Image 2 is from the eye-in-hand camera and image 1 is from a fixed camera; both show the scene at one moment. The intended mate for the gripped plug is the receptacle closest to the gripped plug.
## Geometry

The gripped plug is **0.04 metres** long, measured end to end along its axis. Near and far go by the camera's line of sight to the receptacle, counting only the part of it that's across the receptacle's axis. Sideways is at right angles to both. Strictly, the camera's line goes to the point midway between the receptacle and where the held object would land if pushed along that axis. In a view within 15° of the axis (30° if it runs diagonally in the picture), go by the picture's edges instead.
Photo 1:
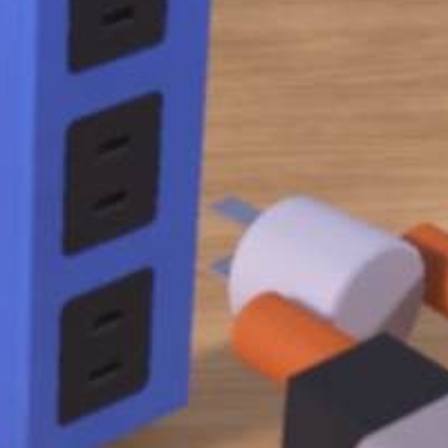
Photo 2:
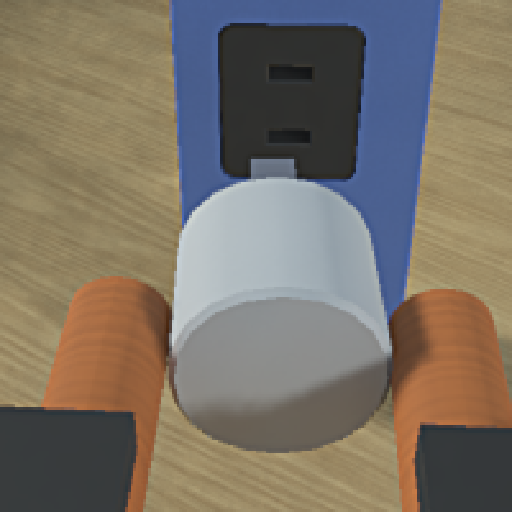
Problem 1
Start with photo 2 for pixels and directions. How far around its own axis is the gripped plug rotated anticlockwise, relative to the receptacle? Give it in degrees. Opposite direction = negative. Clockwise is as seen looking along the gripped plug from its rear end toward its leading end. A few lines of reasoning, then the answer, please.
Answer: Across its leading end, its midline runs from [250, 198] to [292, 198]
Matched to the receptacle, that would run from [250, 199] to [292, 198]
So it's rolled about 1° clockwise
Final answer: -1
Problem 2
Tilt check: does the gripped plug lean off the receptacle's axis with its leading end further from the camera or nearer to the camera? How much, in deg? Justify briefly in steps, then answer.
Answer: Leading end at [271, 198]
30 mm back along its center line: [277, 324]
If it were straight, that would be at [264, 332]
The difference has a component of 8.1 px nearer to the camera
At about 5.85 px/mm, that's 8.1 / 5.85 = 1.4 mm
Its rear end leans asin(1.4 / 30) = 3° that way, so its leading end points further from the camera
Final answer: 3° further
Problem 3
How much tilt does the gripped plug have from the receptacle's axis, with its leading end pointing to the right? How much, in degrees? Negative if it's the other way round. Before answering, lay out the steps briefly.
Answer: Leading end at [271, 198]
30 mm back along its center line: [277, 324]
If it were straight, that would be at [264, 332]
The difference has a component of 13.3 px to the right
At about 7.86 px/mm, that's 13.3 / 7.86 = 1.7 mm
Its rear end leans asin(1.7 / 30) = 3° that way, so its leading end points to the left
Final answer: -3
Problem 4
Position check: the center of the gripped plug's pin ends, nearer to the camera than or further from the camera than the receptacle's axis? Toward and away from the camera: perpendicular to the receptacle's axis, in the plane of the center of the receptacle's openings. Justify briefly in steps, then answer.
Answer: Photo 2: leading end at [271, 198], receptacle at [289, 106]
Photo 1: leading end at [217, 233], receptacle at [112, 174]
Let g be the gap along the axis, d the offset away from photo 2's camera, and s the offset to the right in photo 2
s ≈ -2.3 mm
In photo 2 it looks 13.8 mm out along the axis: 0.49 g + 0.87 d + 0.01 s = 13.8
In photo 1 it looks 22.8 mm out along the axis: 0.76 g + 0.41 d + 0.51 s = 22.8
Solving: g = 33.0 mm, d = -2.7 mm
Final answer: nearer
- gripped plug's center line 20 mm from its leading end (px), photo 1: [295, 271]
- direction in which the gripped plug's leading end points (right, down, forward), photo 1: [-0.74, -0.33, 0.59]
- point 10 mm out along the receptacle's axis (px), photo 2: [288, 135]
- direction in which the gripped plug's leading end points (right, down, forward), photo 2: [0.00, -0.60, 0.80]
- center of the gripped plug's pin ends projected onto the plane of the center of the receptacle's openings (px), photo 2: [277, 92]
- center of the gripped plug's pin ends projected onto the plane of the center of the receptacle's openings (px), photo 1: [104, 165]
